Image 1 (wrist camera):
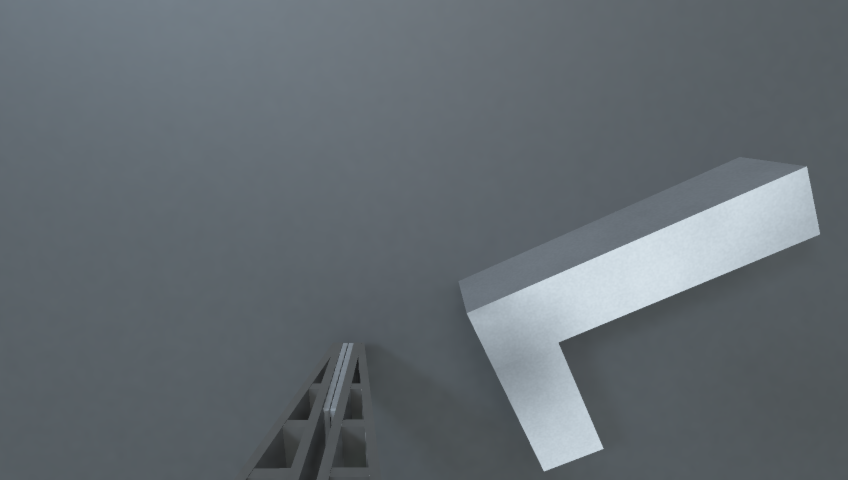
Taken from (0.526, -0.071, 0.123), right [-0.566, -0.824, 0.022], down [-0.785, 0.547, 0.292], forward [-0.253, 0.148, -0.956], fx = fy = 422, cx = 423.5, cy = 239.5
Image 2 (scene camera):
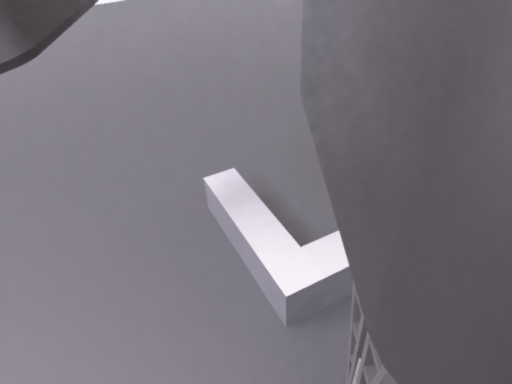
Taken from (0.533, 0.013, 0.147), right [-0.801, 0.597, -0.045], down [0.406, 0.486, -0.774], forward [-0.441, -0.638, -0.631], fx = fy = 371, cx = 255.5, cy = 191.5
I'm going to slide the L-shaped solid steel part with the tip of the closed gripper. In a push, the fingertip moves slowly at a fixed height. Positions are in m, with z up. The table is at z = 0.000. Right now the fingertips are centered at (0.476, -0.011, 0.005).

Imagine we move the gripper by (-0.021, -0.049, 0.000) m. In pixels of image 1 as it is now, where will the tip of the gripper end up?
(514, 325)

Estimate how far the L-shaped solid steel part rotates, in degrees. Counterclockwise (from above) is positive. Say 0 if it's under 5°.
0
